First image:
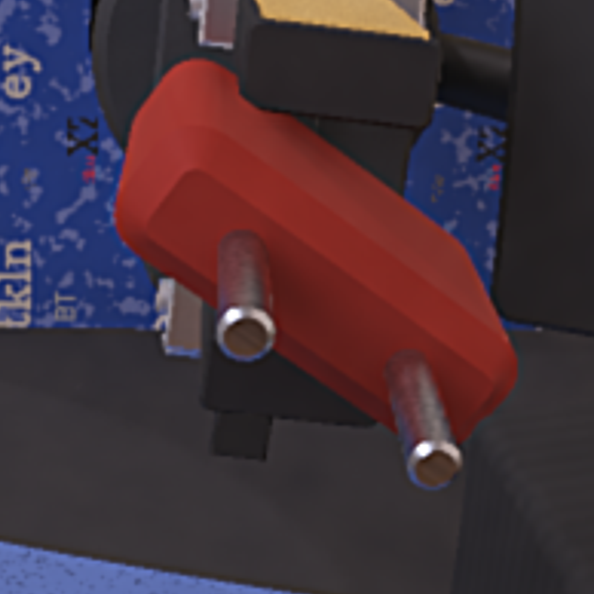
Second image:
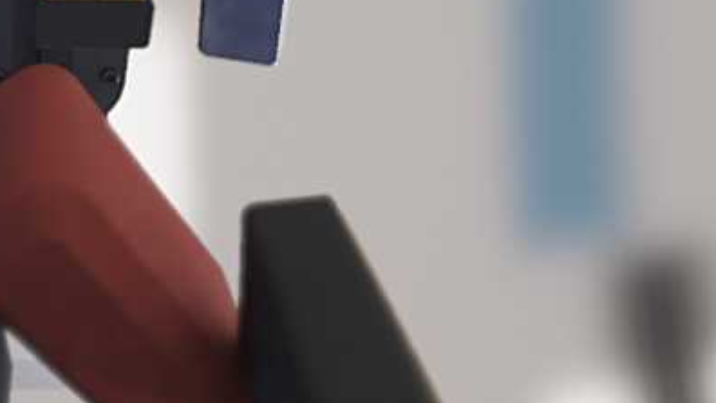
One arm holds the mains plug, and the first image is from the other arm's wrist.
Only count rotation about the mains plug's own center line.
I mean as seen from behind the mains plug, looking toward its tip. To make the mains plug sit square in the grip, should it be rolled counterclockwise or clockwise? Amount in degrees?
29.7° clockwise
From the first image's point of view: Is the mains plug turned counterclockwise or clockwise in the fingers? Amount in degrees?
29.7° clockwise
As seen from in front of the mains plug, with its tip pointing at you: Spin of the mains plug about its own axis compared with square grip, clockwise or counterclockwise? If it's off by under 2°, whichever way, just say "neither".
Clockwise
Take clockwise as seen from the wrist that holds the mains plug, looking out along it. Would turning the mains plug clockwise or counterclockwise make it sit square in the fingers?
Clockwise
